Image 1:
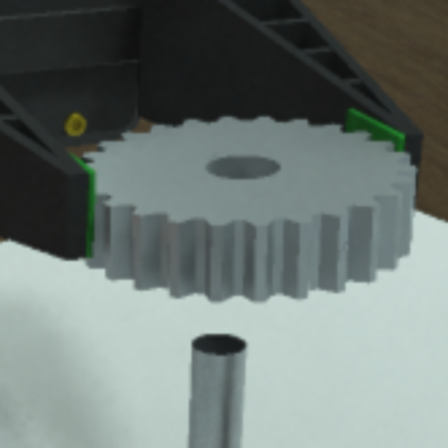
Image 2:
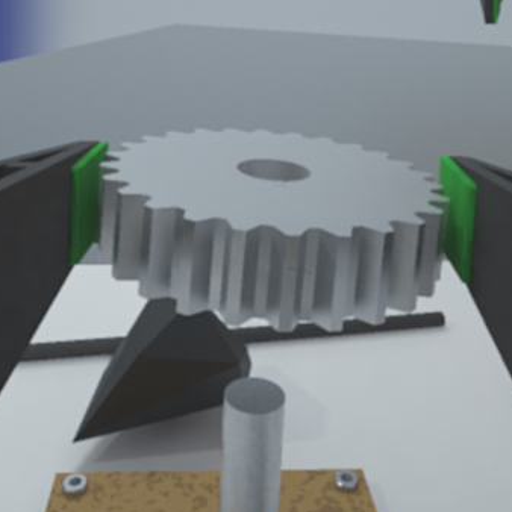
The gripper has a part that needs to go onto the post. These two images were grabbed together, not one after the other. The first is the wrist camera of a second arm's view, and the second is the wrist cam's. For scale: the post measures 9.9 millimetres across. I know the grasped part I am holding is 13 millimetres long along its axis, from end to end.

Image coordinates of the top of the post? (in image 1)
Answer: (219, 344)
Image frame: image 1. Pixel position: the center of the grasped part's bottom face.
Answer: (241, 239)
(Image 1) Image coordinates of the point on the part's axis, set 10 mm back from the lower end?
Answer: (242, 183)
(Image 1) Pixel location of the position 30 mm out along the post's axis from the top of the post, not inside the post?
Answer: (226, 183)
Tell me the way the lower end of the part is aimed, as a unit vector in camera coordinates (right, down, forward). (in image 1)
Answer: [0.05, 0.89, 0.46]
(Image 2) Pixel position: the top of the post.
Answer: (254, 394)
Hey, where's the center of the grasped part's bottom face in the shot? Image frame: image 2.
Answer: (267, 243)
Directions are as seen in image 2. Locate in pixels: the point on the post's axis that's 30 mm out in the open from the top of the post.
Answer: (265, 213)
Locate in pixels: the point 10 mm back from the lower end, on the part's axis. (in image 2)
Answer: (272, 185)
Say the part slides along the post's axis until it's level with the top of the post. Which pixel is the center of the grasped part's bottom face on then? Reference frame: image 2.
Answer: (259, 369)
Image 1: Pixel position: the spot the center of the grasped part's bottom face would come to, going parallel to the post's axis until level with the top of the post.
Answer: (235, 360)
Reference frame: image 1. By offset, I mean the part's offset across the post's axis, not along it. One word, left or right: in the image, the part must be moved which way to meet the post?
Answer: left
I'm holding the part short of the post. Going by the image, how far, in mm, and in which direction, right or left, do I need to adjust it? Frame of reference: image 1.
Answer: 3.0 mm, left
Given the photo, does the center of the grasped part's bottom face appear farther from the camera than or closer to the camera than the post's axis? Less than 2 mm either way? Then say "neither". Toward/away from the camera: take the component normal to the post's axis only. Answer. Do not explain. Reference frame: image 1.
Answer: closer
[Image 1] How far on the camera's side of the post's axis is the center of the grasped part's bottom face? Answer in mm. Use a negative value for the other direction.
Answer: 6.8
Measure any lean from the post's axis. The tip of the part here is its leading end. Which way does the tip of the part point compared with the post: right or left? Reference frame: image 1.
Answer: Right
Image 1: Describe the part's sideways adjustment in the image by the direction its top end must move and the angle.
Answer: Right, 2°
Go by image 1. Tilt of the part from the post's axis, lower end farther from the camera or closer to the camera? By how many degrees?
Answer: 0°
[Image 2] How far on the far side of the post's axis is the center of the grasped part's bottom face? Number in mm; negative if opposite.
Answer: 7.4
